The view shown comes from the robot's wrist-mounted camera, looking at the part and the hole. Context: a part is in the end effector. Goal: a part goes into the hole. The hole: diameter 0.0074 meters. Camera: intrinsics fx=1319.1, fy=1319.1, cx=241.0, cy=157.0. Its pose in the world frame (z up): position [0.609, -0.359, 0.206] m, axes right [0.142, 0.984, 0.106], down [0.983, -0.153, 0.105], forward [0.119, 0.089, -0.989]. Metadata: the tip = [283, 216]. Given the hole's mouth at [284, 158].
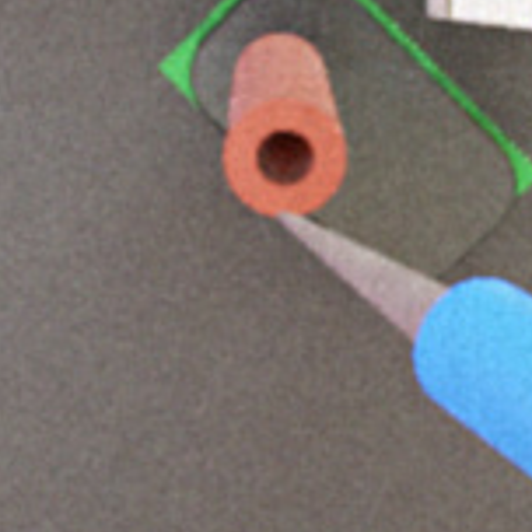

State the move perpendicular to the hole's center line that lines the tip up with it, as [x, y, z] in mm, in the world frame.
[-4.3, 0.8, 0.6]
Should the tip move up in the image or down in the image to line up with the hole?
up
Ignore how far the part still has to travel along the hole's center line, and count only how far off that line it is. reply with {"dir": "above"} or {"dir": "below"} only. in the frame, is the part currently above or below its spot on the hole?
{"dir": "below"}
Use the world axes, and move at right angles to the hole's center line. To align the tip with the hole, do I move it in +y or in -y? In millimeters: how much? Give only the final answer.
+y, 0.8 mm
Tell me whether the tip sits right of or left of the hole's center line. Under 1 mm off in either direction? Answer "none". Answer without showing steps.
none
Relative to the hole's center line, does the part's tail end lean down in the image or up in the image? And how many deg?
0 degrees
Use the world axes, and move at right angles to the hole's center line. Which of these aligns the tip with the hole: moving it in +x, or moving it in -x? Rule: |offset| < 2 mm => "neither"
-x
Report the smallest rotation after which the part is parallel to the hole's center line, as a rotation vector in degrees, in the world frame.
[21, -3, -3]
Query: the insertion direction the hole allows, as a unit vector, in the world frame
[-0.11, 0.14, -0.98]
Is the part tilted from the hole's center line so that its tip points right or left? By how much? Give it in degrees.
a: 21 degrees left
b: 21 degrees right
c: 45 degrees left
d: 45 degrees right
a
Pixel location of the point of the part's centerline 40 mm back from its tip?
[454, 330]
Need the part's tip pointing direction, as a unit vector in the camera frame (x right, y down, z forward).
[-0.35, -0.21, 0.91]
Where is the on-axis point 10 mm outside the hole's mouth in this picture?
[286, 177]
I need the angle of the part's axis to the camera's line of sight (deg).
27 degrees
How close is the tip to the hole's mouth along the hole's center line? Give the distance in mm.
Hard to tell when looking along the axis: roughly 3 to 20 mm. A look from the side would settle it.
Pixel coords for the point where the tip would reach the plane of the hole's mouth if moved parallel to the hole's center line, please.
[282, 192]
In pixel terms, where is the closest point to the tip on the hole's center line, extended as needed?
[286, 179]
